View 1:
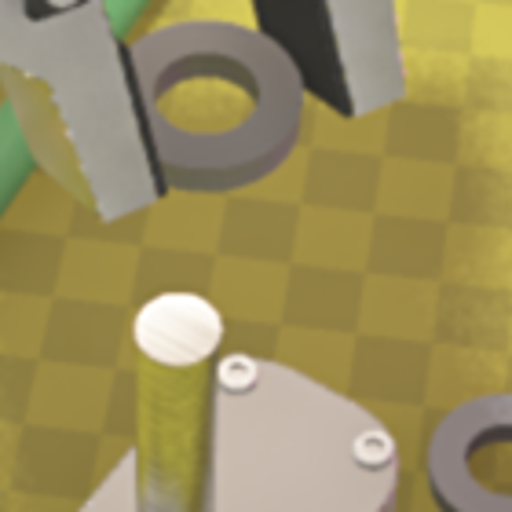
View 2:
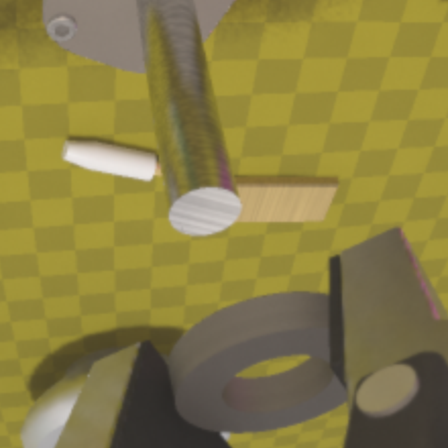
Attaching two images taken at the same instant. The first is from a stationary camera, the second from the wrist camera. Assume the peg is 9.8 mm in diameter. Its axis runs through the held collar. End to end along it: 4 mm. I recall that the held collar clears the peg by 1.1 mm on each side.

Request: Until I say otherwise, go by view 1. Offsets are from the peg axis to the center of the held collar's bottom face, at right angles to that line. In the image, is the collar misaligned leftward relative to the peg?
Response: No

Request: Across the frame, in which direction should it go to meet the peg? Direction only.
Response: left

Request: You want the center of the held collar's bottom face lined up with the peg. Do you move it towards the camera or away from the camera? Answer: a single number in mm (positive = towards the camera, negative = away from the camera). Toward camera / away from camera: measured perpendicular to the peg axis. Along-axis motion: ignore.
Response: 9.3

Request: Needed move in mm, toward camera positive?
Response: 9.3 mm
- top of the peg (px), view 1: (178, 329)
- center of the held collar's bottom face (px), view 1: (205, 118)
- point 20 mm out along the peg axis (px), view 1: (180, 223)
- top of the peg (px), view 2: (205, 212)
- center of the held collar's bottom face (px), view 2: (268, 349)
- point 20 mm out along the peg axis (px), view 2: (234, 340)
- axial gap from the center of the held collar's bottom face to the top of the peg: 27.3 mm
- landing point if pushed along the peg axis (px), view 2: (221, 162)
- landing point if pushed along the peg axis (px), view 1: (202, 265)
